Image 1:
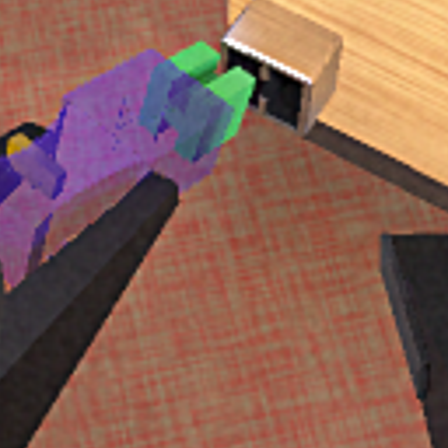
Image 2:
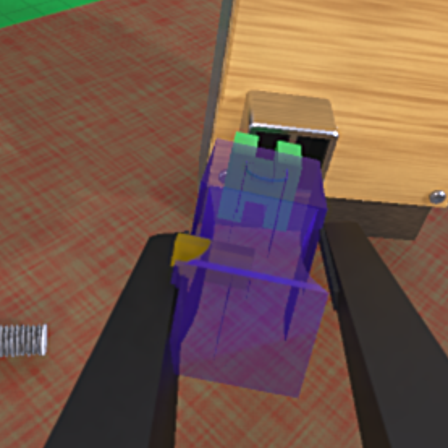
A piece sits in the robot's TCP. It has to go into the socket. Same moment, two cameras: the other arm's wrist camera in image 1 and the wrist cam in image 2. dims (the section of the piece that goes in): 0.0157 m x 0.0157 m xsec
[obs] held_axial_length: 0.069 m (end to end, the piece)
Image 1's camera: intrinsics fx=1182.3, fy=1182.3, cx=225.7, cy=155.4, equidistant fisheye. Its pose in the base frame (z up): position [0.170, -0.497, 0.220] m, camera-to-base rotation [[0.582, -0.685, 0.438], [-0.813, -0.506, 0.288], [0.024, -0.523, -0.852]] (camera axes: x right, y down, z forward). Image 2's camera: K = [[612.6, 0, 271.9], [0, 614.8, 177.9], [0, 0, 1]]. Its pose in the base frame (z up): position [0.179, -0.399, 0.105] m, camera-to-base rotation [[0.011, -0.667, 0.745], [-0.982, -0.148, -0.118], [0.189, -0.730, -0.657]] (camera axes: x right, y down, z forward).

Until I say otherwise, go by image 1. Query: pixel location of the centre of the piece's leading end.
(220, 86)
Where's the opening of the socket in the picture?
(263, 89)
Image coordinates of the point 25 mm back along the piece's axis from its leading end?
(147, 131)
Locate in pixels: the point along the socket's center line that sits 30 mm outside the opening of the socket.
(191, 189)
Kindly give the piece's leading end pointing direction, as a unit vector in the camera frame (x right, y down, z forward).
[0.60, -0.41, 0.69]
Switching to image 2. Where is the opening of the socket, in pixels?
(286, 163)
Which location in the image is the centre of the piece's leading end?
(261, 167)
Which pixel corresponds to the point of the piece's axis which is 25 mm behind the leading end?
(257, 207)
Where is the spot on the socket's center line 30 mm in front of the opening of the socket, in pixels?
(297, 253)
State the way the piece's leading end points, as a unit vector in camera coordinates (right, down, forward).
[0.02, -0.35, 0.94]
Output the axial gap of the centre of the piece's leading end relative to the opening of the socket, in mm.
6.1 mm
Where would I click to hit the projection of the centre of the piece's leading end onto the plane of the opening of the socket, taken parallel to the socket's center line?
(260, 151)
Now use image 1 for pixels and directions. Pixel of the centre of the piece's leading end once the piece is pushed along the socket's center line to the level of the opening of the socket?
(234, 67)
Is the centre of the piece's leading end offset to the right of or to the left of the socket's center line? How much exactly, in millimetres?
Left, 8.0 mm
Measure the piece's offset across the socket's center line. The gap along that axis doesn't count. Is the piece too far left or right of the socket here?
left
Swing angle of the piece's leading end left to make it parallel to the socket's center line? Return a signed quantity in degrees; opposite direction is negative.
15
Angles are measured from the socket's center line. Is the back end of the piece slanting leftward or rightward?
It slants leftward.
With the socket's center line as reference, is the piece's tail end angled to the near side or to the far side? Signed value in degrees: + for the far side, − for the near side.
-18
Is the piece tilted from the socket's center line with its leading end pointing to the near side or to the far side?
Far side
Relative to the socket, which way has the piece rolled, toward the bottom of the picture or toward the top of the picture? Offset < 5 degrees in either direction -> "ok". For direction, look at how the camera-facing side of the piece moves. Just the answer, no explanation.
ok
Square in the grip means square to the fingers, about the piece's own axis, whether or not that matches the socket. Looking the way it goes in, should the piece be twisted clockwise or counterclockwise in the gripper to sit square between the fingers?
It should be twisted counterclockwise in the gripper.
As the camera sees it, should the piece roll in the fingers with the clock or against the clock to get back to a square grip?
against the clock
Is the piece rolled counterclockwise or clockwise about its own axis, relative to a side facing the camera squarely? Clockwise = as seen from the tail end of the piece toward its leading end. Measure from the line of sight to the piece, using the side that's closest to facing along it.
Counterclockwise
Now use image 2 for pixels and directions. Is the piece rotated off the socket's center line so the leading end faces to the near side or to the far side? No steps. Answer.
Far side
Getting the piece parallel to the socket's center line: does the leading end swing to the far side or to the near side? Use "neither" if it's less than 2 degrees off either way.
Near side
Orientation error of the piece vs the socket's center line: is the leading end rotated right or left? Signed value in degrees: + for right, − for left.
3
